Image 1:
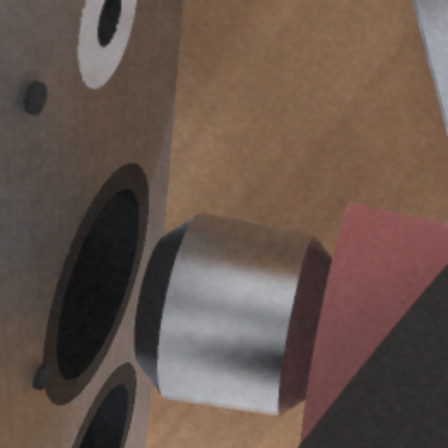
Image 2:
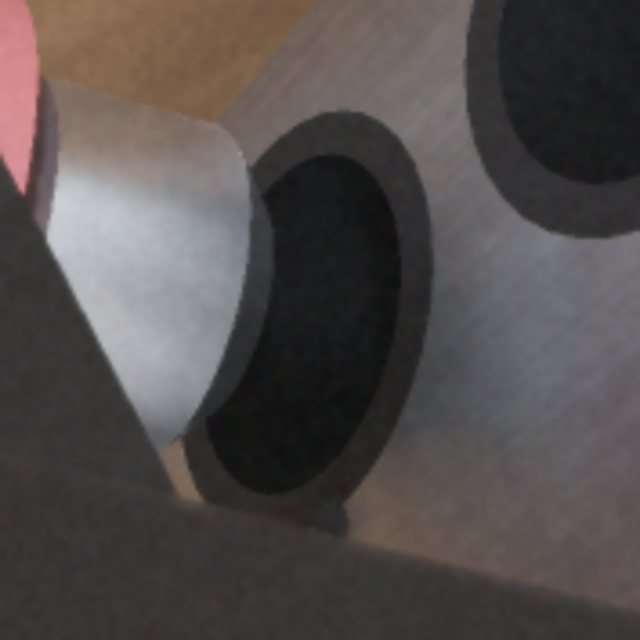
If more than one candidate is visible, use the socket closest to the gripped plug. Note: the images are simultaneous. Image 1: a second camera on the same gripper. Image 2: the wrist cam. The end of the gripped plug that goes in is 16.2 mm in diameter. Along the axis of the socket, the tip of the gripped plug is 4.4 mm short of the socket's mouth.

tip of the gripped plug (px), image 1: [155, 300]

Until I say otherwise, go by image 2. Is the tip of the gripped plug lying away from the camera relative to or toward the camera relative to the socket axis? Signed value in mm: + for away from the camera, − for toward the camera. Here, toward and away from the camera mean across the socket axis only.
-0.1
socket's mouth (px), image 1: [100, 283]
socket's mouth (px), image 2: [294, 321]
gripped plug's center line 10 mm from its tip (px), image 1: [279, 322]
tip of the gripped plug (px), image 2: [215, 303]

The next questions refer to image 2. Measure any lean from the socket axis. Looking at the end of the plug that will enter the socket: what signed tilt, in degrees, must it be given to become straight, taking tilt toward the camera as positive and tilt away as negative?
-6°

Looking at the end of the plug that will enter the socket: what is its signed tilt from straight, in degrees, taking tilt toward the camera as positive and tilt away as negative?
6°
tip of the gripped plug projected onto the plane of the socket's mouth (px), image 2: [294, 325]
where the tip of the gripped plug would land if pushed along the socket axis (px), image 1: [99, 285]
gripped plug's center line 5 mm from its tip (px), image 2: [118, 276]

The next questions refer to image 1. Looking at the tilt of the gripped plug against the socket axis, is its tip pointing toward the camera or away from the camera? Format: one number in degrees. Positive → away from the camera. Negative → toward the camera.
1
